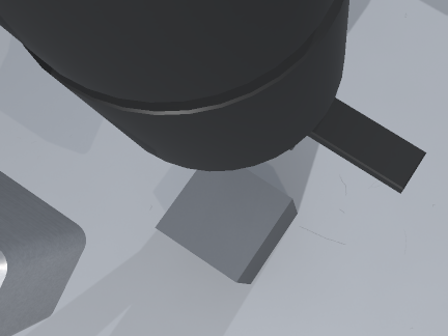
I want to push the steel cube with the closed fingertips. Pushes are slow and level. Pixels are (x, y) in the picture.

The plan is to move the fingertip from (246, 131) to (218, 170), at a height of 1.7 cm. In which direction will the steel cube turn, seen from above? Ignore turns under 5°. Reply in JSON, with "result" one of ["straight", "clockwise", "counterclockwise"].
{"result": "counterclockwise"}
